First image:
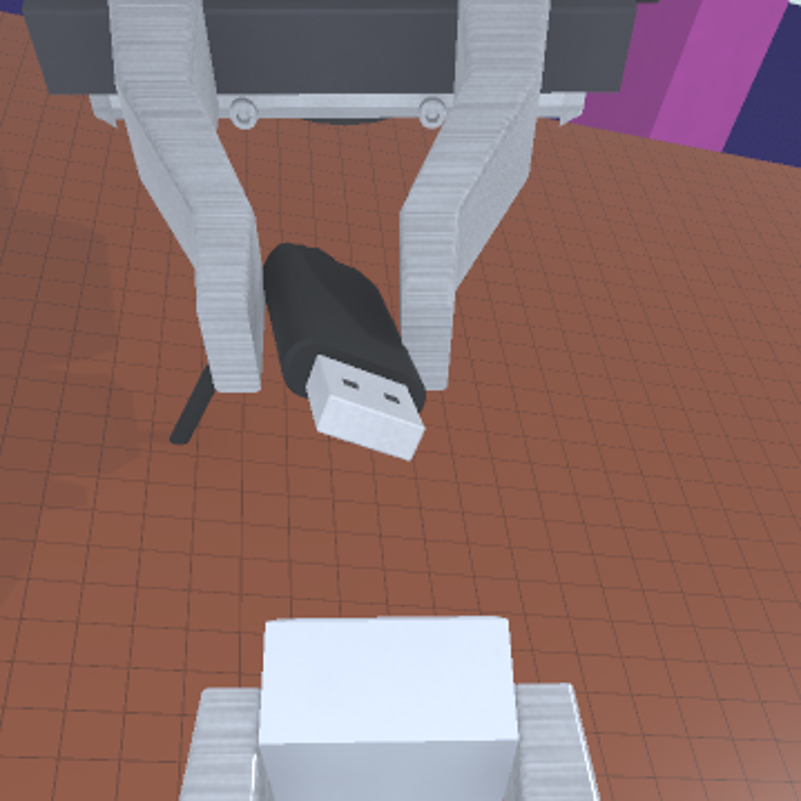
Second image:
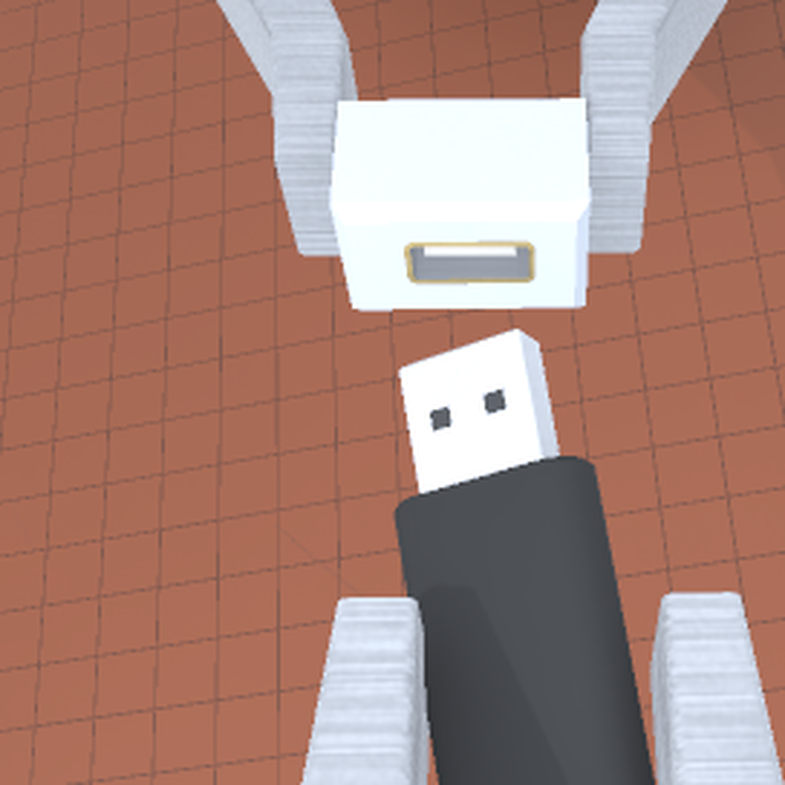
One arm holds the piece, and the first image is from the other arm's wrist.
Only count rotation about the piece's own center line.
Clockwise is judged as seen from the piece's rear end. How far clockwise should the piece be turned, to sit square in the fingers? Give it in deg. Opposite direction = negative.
+24

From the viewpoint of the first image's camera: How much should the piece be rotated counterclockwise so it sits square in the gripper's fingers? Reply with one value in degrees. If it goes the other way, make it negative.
+24

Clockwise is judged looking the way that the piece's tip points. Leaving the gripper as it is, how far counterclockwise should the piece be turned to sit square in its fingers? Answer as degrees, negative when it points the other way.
-24

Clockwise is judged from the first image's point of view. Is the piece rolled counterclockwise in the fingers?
no

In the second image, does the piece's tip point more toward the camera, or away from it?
away
